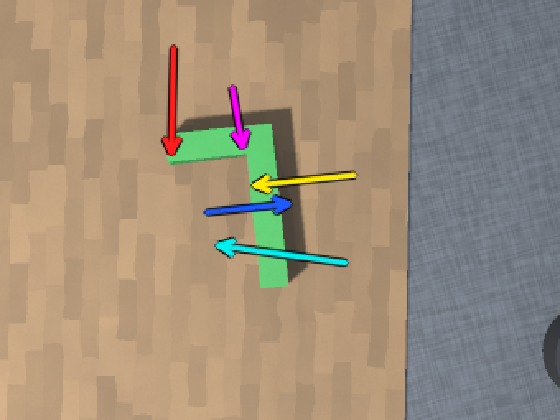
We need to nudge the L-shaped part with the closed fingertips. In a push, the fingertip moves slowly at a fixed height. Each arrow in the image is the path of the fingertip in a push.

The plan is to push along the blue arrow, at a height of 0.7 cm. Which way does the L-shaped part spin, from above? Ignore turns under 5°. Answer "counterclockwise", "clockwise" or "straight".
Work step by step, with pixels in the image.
The push goes from (207, 212) to (288, 203).
In the image, it goes mostly right.
The center of mass is at (247, 186).
The push's line passes below the center of mass.
Pushing right, below the center of mass, turns it counterclockwise.
Answer: counterclockwise
